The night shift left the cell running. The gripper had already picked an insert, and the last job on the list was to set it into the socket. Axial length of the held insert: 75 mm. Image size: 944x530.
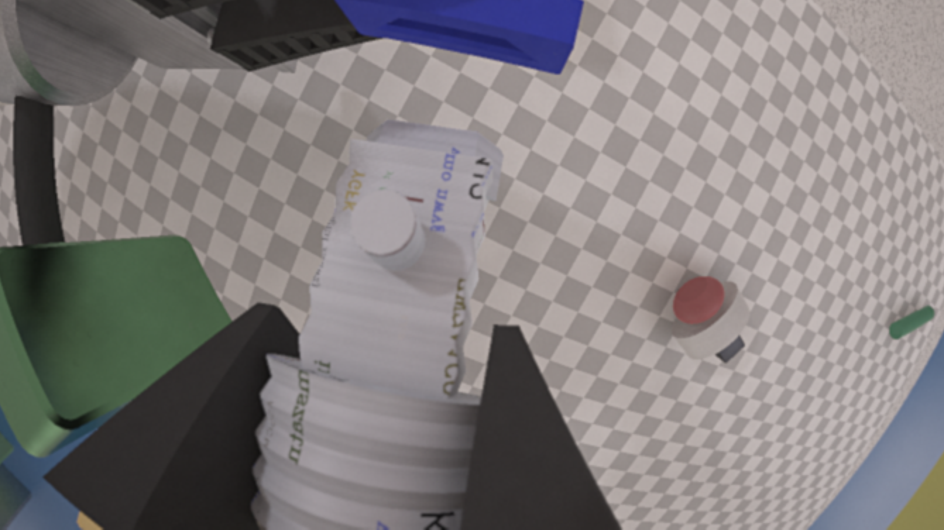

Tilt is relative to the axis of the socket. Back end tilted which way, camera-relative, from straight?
Toward the camera.

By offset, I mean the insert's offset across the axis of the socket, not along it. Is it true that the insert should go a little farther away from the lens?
No

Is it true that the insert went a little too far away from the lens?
Yes

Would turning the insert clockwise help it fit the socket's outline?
Yes.

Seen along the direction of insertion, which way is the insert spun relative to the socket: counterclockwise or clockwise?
It's spun counterclockwise.

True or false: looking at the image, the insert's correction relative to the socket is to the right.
False
